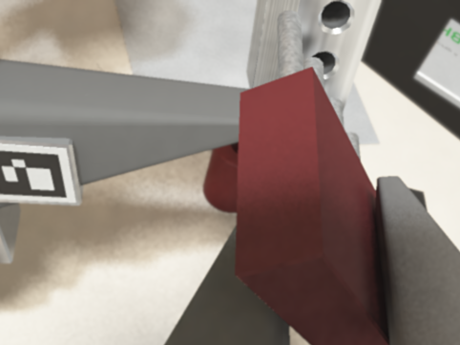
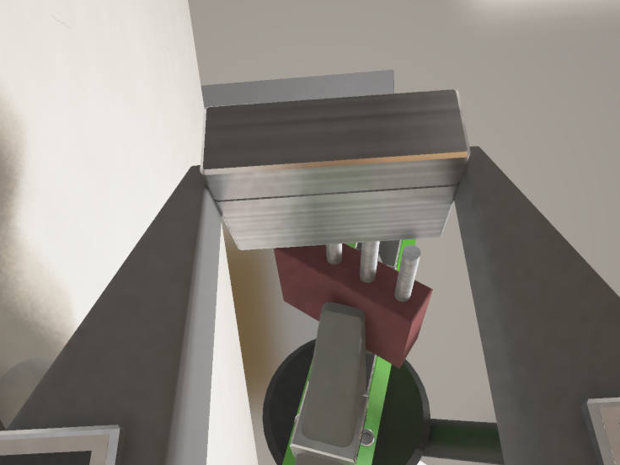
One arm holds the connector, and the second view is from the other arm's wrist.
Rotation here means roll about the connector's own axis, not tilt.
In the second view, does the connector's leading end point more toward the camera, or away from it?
toward
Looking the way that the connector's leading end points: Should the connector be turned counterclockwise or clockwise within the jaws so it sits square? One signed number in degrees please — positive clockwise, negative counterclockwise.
+19
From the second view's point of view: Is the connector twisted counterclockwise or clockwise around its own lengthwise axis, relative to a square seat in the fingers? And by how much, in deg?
19° clockwise
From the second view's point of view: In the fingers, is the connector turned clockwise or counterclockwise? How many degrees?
19° clockwise
